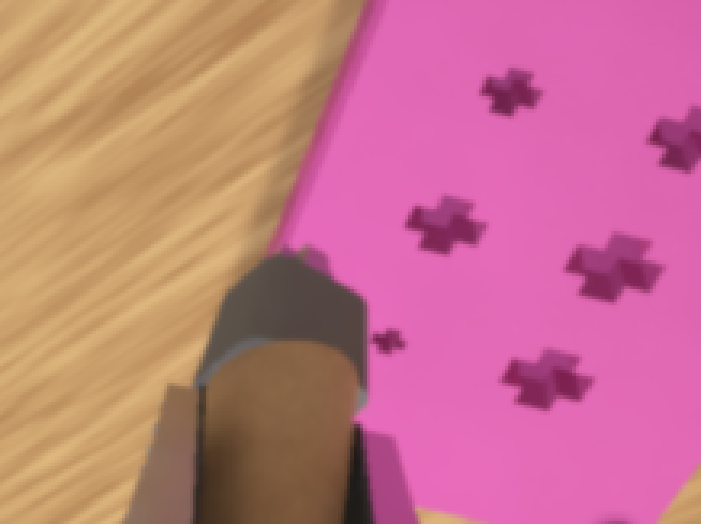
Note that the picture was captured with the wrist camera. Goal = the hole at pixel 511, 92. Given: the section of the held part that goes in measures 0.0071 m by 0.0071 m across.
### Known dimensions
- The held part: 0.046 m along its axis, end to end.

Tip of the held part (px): [301, 262]
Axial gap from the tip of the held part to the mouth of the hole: 30 mm
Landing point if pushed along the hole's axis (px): [309, 82]
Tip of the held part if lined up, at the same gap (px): [543, 275]
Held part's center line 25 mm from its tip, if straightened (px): [291, 479]
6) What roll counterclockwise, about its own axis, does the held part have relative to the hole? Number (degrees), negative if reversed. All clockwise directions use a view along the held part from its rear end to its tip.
-17
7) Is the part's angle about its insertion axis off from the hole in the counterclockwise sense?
No.
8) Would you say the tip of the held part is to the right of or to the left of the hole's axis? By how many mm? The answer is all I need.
Left, 25 mm
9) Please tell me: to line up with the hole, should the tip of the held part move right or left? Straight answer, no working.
Right
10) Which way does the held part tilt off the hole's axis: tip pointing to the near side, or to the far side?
Near side
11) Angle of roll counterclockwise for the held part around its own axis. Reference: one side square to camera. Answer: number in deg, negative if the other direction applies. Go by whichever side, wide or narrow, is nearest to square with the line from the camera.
-26
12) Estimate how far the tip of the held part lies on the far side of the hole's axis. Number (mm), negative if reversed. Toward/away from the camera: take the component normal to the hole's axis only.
-3
